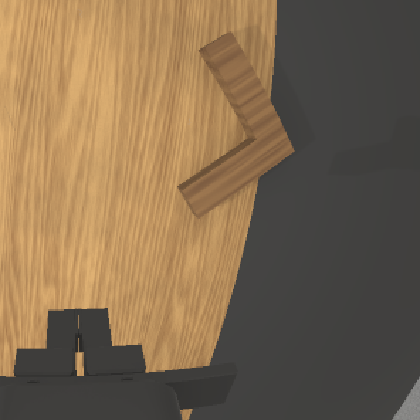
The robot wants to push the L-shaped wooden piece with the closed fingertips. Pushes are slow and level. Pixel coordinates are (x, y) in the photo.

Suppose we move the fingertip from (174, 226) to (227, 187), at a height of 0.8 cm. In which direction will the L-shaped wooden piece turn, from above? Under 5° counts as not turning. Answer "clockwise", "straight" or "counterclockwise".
counterclockwise
